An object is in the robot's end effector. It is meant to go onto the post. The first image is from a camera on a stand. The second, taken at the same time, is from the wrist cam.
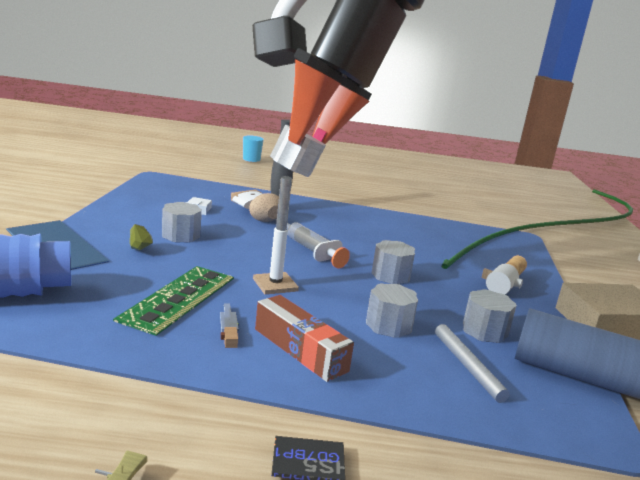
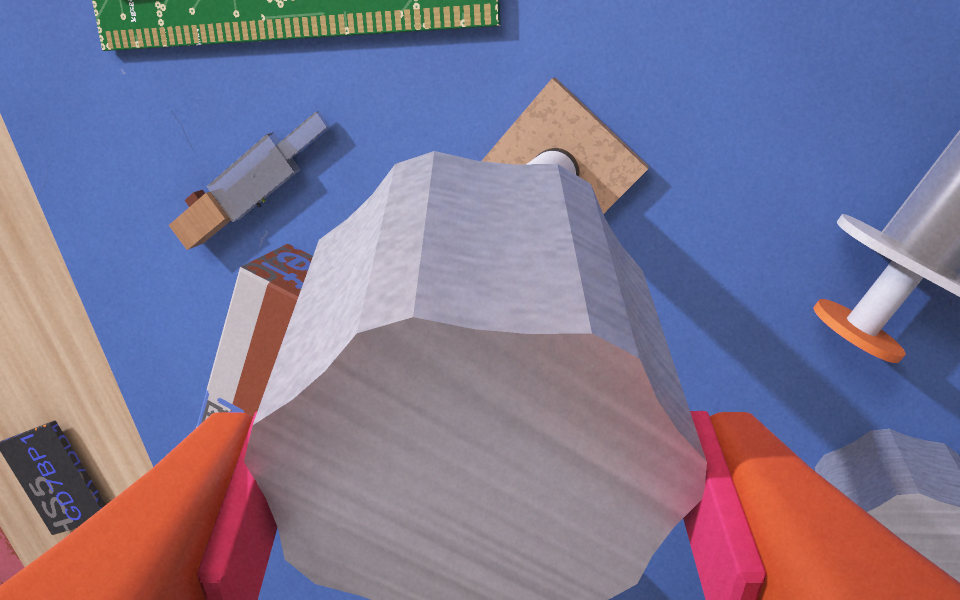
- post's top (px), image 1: (286,177)
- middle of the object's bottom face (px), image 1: (290,166)
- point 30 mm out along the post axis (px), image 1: (291,132)
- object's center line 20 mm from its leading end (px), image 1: (304,139)
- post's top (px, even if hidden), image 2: (420,291)
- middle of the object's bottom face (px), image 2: (476,300)
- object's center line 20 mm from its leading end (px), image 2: (475,462)
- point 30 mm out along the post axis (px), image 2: (261,433)
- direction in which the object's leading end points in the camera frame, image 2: [0.00, -0.57, 0.82]
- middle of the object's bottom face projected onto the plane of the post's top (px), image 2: (493,281)
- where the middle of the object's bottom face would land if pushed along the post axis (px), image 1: (289,174)
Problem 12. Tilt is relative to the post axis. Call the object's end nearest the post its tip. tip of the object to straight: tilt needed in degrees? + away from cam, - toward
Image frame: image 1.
+8°
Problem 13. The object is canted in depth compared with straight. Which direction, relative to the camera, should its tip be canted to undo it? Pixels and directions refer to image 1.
Away from the camera
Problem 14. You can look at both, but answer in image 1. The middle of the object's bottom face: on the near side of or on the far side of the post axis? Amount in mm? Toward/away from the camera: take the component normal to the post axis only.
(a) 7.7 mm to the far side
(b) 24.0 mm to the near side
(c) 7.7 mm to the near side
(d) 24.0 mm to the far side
a
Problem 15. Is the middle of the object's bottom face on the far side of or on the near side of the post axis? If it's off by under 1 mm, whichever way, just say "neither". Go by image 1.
far side
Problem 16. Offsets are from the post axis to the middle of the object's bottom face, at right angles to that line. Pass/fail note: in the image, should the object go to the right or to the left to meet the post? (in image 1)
To the left
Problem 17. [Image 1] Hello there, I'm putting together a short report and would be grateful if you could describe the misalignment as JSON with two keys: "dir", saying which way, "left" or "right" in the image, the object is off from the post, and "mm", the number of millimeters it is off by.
{"dir": "right", "mm": 1.8}
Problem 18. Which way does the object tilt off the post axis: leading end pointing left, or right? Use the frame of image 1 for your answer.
left
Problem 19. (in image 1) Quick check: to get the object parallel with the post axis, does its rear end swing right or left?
left
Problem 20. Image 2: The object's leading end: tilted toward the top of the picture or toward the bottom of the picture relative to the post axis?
up
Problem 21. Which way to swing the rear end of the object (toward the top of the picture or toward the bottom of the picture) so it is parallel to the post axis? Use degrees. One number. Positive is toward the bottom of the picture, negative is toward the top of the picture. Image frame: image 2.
-15
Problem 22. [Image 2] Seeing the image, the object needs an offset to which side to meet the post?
The left
